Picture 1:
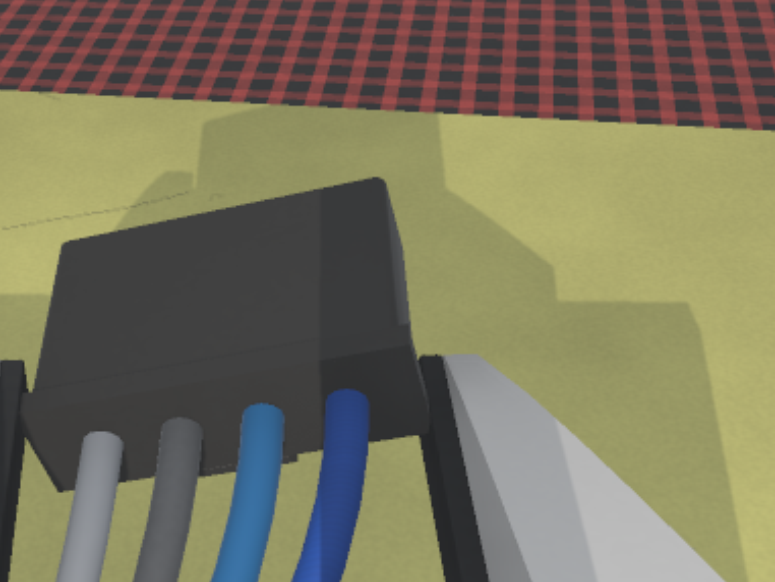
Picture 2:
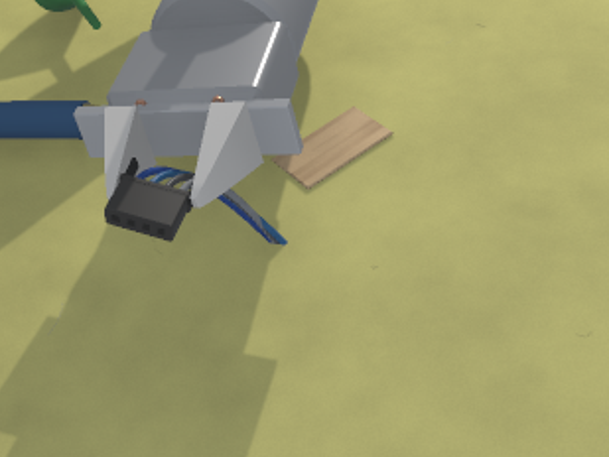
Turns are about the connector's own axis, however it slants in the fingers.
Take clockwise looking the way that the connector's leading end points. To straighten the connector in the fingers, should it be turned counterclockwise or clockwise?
Clockwise
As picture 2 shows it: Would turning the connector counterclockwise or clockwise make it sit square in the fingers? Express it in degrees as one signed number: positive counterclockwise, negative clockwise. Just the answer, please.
+16.7
